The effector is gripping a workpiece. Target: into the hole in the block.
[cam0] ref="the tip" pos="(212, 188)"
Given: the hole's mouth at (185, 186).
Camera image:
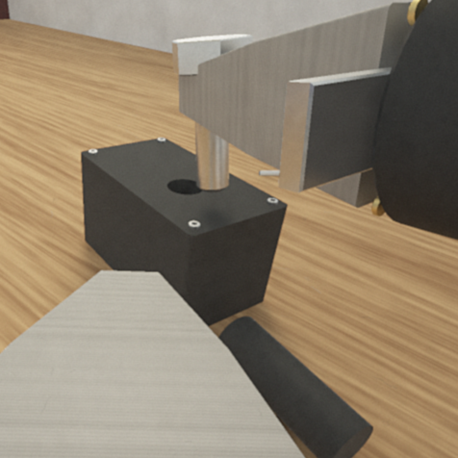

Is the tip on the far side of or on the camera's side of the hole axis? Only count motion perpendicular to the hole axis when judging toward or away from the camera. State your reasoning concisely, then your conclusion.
Tip at (212, 188), hole at (185, 186)
Gap along the axis ≈ 7.5 mm
Pushed straight in, it lands at (210, 204)
Its miss has a component of 15.4 px towards the camera
Scale that way ≈ 0.98 px/mm
Offset = 15.4 / 0.98 = 15.7 mm
Answer: Camera's side
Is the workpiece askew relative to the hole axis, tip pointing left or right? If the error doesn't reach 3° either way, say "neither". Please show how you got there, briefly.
Tip at (212, 188)
50 mm back along its center line: (211, 57)
If it were straight, that would be at (231, 58)
The difference has a component of 19.8 px left
At about 2.81 px/mm, that's 19.8 / 2.81 = 7.0 mm
Its tail end leans asin(7.0 / 50) = 8° that way, so its tip points right
Answer: Right
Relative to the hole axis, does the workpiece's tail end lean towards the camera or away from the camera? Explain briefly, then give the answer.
If it were straight, the workpiece would be seen about 66° from end-on
It's seen about 70° from end-on
Its tail end leans 70 - 66 = 4° away from the camera, so its tip points towards the camera
Answer: Away
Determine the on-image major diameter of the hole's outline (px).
37 px
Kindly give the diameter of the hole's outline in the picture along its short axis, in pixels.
15 px
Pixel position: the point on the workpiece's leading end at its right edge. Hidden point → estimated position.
(223, 188)
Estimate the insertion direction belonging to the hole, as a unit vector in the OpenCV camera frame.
[-0.05, 0.82, 0.57]
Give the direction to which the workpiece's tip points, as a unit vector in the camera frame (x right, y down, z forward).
[0.08, 0.87, 0.48]
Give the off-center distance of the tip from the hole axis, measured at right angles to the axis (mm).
19.7 mm
